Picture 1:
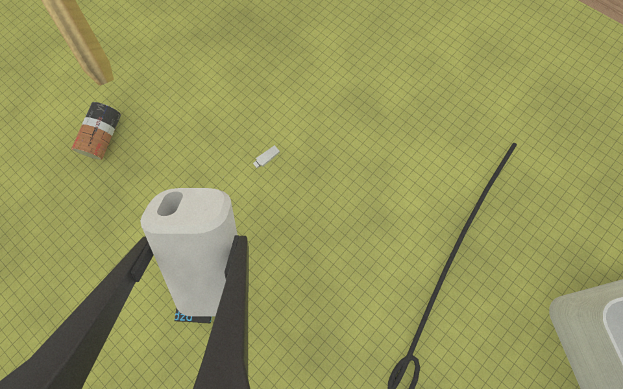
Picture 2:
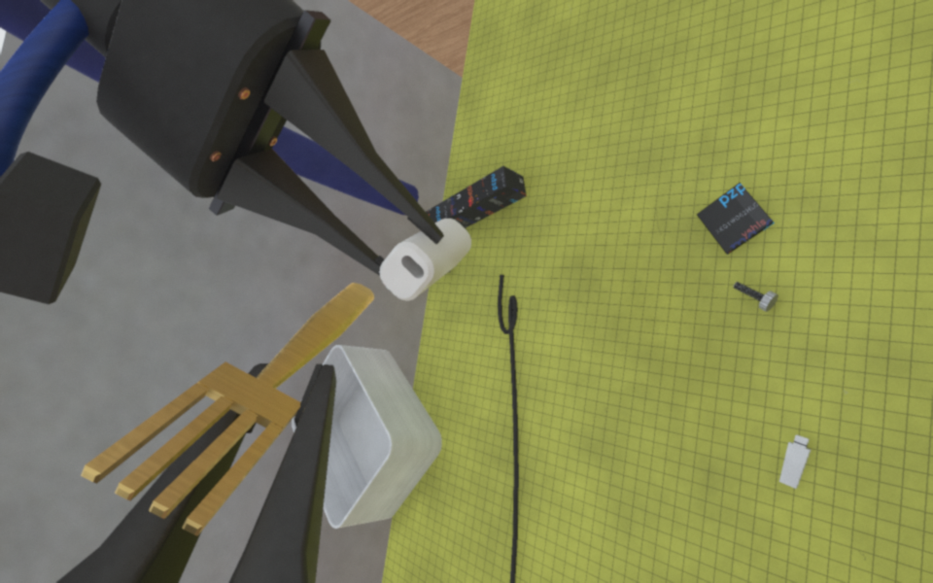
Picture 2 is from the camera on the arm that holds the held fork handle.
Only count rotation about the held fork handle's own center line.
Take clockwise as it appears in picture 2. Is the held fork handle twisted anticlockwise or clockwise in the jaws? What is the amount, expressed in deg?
clockwise, 29°
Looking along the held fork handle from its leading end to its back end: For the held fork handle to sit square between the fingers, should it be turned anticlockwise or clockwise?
clockwise
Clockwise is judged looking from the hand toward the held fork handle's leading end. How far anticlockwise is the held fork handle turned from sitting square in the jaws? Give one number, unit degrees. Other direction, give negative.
-29
